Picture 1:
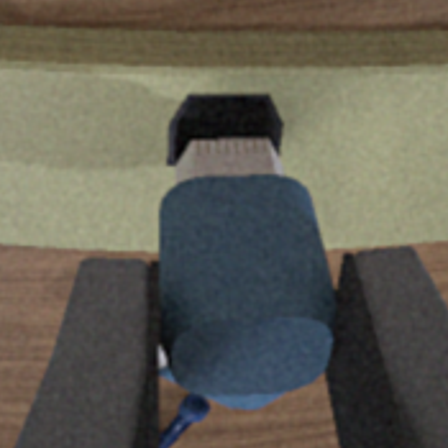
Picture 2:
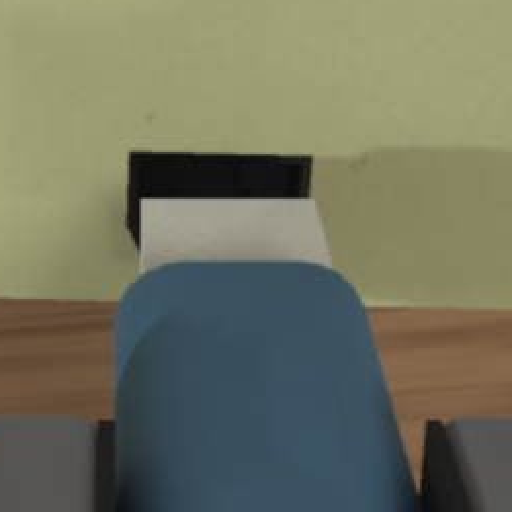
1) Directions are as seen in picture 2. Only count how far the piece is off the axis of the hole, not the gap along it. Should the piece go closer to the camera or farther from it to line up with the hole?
Farther

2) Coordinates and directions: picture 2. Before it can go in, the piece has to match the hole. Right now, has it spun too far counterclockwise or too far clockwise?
counterclockwise

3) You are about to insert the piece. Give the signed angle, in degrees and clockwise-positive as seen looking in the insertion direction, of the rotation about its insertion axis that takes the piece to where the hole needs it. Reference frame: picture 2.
+1.6°
